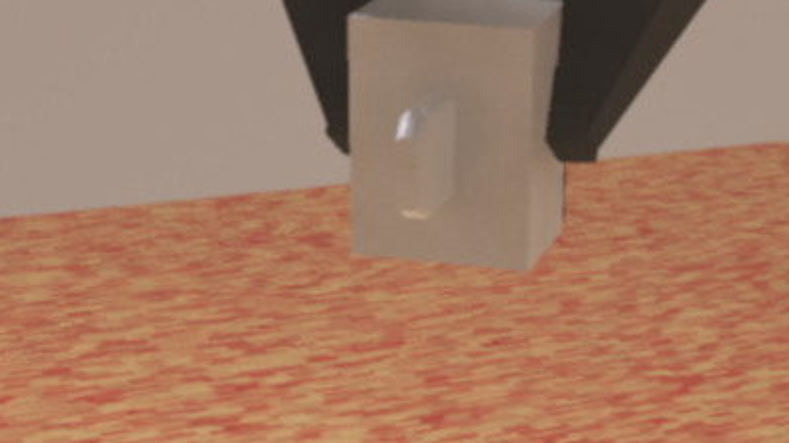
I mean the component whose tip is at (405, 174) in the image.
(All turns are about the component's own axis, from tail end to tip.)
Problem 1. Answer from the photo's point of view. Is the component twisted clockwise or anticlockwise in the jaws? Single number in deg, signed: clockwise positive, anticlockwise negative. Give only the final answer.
3
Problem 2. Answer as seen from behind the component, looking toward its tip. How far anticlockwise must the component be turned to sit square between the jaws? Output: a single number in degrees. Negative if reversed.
-3
